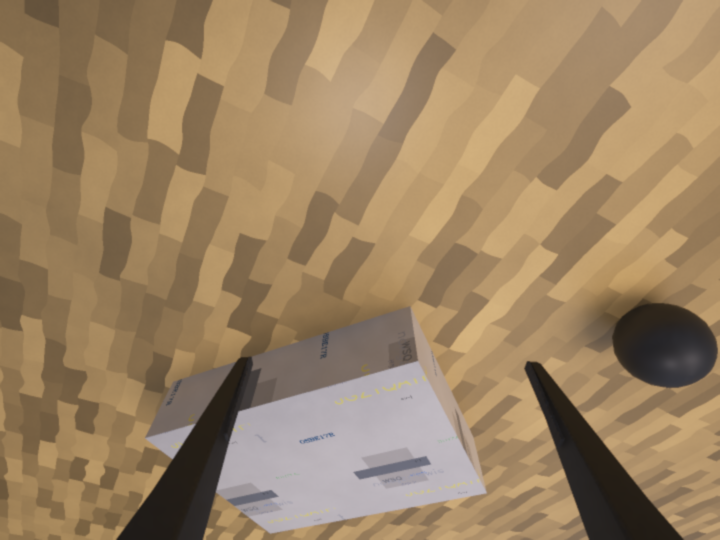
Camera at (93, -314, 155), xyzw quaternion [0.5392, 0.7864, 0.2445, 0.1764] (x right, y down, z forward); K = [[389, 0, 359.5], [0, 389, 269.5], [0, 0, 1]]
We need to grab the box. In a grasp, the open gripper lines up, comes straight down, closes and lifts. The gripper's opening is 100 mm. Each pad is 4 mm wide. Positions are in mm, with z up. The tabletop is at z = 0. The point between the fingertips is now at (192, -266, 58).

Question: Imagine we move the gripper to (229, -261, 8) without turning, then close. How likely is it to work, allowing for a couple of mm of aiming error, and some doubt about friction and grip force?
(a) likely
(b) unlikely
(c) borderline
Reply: b

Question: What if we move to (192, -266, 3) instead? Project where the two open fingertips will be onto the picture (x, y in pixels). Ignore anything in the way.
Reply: (281, 273) and (488, 276)

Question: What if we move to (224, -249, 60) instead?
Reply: (275, 424) and (516, 428)

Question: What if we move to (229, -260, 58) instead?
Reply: (248, 419) and (486, 423)

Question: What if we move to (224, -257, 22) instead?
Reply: (275, 350) and (478, 353)
